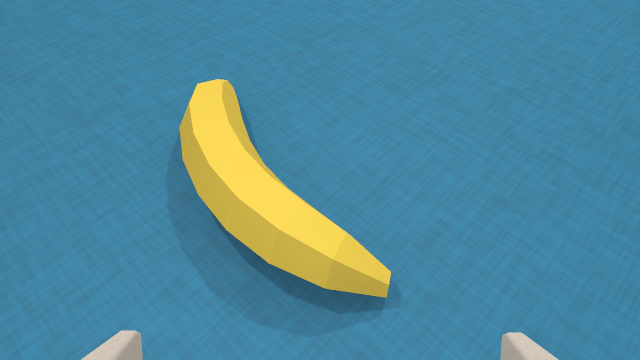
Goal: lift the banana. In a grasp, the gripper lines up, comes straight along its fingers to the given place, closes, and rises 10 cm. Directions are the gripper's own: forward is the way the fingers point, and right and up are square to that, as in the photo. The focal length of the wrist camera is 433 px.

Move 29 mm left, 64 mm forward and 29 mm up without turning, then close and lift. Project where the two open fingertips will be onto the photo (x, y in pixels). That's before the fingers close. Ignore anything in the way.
(129, 193) and (364, 194)

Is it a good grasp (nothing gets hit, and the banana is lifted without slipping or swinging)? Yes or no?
No

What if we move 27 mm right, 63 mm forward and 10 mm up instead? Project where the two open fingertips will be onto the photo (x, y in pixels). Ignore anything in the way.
(274, 241) and (505, 242)

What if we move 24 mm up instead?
(136, 263) and (507, 265)

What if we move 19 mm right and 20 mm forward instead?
(231, 315) and (535, 316)
